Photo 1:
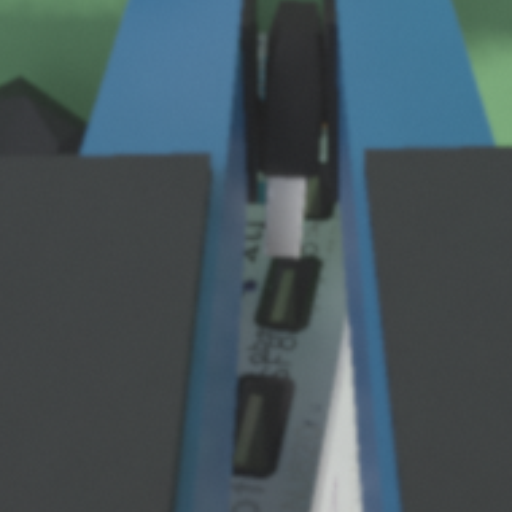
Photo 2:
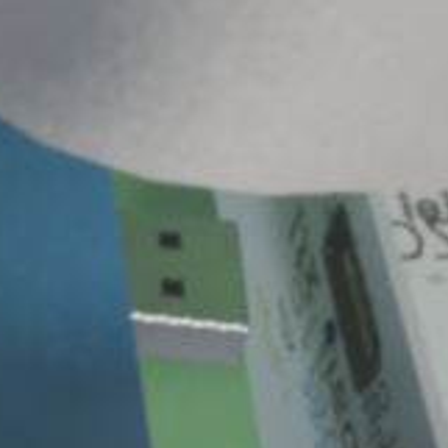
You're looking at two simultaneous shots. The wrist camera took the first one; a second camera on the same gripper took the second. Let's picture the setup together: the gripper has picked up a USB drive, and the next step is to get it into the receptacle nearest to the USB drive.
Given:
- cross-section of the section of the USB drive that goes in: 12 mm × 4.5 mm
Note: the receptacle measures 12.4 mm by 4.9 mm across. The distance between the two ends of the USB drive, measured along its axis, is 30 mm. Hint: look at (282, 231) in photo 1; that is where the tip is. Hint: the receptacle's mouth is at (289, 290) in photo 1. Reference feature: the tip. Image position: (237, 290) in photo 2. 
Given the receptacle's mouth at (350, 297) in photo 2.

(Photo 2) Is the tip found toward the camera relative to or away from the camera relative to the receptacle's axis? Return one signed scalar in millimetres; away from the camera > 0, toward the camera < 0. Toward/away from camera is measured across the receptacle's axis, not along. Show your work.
Photo 2: tip at (237, 290), receptacle at (350, 297)
Photo 1: tip at (282, 231), receptacle at (289, 290)
Let g be the gap along the axis, d the offset away from photo 2's camera, and s the offset downward in photo 2
s ≈ -0.8 mm
In photo 2 it looks 8.3 mm out along the axis: 0.95 g + 0.31 d = 8.3
In photo 1 it looks -0.7 mm across the axis (right is positive): -0.73 d - 0.68 s = -0.7
Solving: g = 8.2 mm, d = 1.7 mm
Final answer: 1.7
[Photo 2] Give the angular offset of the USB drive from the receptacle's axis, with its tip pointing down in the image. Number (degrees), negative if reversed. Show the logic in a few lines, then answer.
Tip at (237, 290)
10 mm back along its center line: (112, 277)
If it were straight, that would be at (111, 294)
The difference has a component of 17.3 px up in the image
At about 12.28 px/mm, that's 17.3 / 12.28 = 1.4 mm
Its tail end leans asin(1.4 / 10) = 8° that way, so its tip points down in the image
Final answer: 8
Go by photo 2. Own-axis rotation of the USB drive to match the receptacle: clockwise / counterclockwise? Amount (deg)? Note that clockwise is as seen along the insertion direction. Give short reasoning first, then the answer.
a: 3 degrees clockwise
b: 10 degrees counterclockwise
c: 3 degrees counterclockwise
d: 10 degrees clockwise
Across its tip, its midline runs from (231, 238) to (243, 347)
Matched to the receptacle, that would run from (234, 230) to (240, 355)
So it's rolled about 10° counterclockwise
Final answer: d
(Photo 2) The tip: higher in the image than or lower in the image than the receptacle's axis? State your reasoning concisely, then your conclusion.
Tip at (237, 290), receptacle at (350, 297)
Gap along the axis ≈ 8.2 mm
Pushed straight in, it lands at (342, 287)
Its miss has a component of 9.7 px up in the image
Scale that way ≈ 12.62 px/mm
Offset = 9.7 / 12.62 = 0.8 mm
Final answer: higher
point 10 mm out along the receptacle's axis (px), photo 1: (287, 228)
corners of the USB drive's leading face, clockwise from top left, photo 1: (265, 206), (298, 208), (299, 258), (264, 256)
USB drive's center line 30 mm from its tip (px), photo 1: (298, 17)
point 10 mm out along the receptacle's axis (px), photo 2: (219, 301)
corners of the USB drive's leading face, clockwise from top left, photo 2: (238, 219), (251, 329), (236, 366), (225, 257)
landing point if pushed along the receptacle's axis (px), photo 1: (283, 281)
